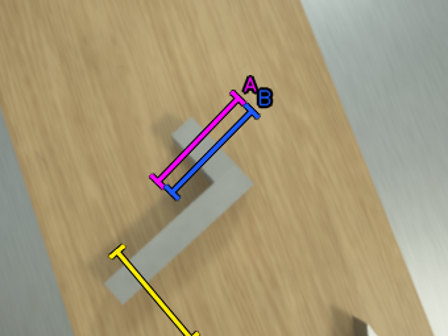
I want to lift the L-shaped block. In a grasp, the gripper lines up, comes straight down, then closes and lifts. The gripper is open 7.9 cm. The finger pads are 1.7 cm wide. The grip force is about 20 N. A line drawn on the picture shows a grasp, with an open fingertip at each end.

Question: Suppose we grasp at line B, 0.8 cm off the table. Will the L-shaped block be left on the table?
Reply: No
